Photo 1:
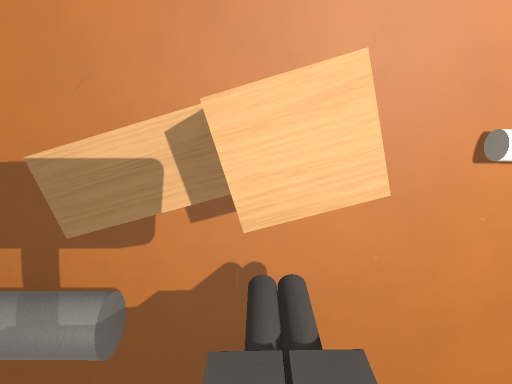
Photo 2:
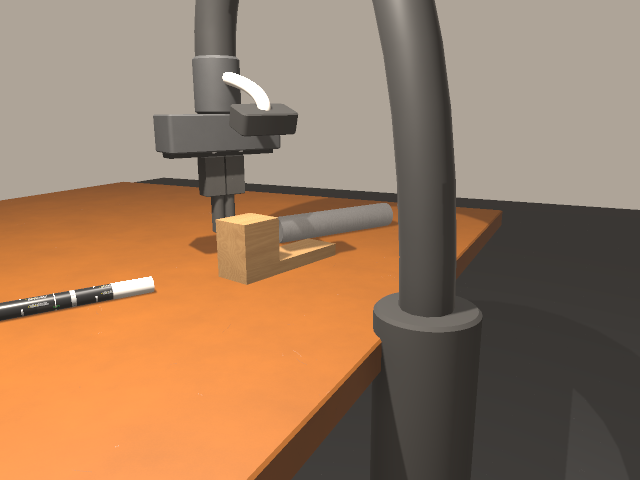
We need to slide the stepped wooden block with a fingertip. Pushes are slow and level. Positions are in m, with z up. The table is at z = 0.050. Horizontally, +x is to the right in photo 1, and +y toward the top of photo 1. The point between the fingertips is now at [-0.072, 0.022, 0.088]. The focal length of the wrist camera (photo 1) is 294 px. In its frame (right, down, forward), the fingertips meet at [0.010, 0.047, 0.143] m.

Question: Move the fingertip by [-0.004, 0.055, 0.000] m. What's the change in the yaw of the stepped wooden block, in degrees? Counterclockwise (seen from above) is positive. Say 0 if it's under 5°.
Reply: 9
